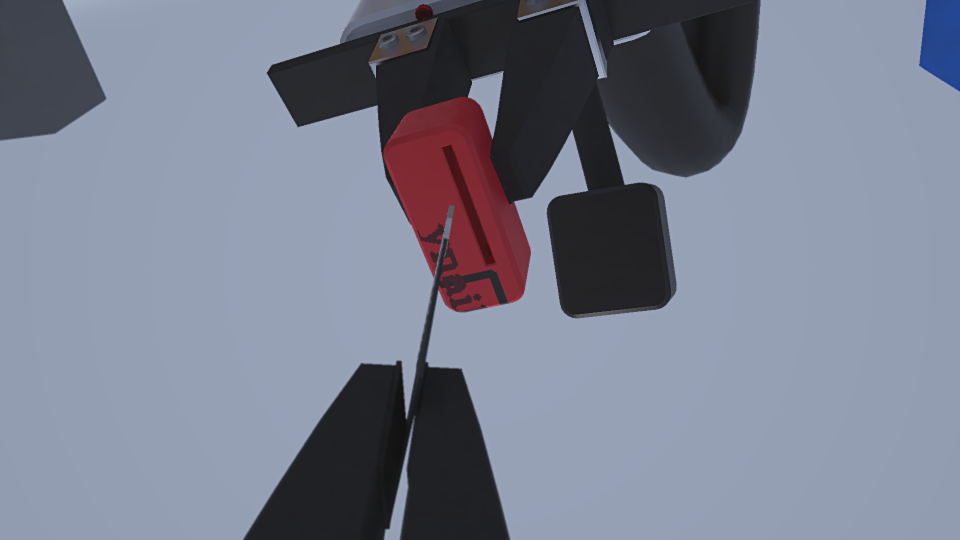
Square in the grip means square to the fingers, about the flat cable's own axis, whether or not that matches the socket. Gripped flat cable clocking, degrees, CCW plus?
-11°

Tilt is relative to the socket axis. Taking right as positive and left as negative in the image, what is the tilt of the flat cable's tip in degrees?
-5°

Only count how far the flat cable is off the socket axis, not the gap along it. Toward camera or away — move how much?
2.1 mm away from the camera.

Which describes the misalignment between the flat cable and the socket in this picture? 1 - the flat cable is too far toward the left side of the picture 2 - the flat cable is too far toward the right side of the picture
1

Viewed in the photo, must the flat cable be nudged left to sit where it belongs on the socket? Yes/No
No

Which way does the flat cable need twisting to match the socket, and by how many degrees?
Counterclockwise, 31°

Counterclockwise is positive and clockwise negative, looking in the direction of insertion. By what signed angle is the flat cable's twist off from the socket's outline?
-31°
